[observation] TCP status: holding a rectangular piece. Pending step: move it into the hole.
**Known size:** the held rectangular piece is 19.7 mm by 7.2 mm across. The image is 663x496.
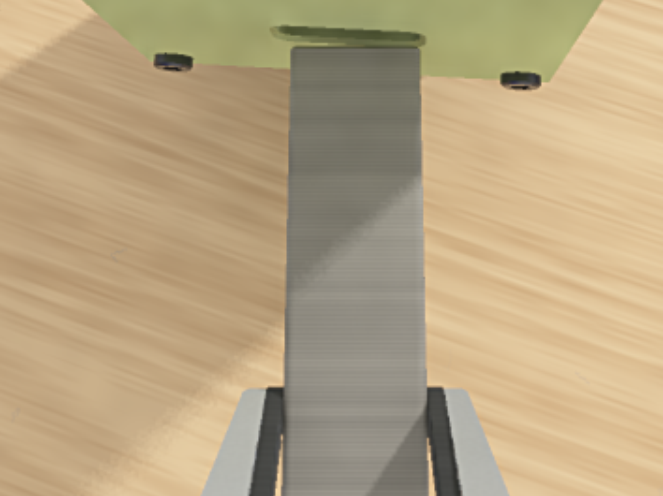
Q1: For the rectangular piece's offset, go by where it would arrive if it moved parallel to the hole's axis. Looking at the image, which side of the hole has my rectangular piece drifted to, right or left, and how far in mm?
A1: Right, 1 mm
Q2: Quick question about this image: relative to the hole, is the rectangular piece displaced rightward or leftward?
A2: It's displaced rightward.
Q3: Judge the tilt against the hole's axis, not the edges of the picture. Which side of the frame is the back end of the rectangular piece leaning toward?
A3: Right
